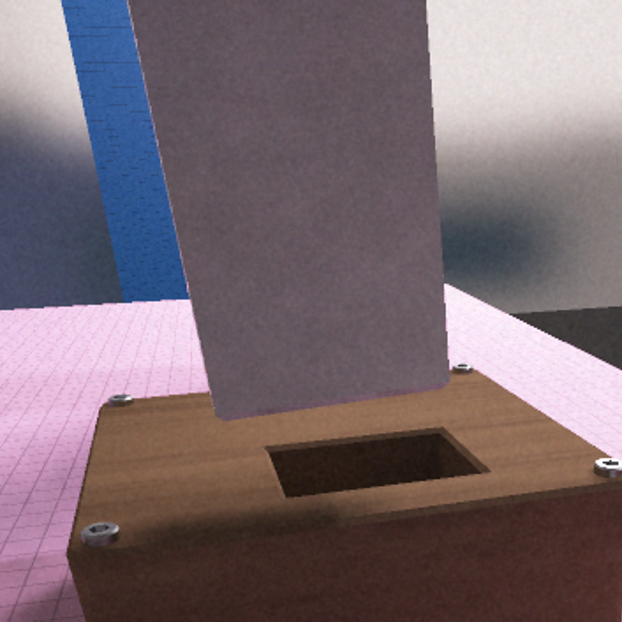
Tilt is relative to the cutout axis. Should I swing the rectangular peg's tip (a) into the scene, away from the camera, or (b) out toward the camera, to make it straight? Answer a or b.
a

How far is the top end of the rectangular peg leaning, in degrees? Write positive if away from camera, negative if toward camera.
+4°

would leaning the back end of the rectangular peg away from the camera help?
no

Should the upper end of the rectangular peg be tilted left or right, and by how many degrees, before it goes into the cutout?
Right, 3 degrees

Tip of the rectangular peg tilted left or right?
Right

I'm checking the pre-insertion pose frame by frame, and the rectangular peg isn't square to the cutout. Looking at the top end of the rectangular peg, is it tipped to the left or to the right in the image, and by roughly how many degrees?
To the left, about 3°

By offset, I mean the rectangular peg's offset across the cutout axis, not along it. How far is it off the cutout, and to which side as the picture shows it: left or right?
7.8 mm to the left

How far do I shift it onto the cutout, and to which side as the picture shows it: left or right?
7.8 mm to the right

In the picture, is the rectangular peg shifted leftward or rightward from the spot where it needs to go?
It's shifted leftward.

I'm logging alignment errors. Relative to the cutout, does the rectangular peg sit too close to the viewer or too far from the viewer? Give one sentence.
It sits too close to the viewer.
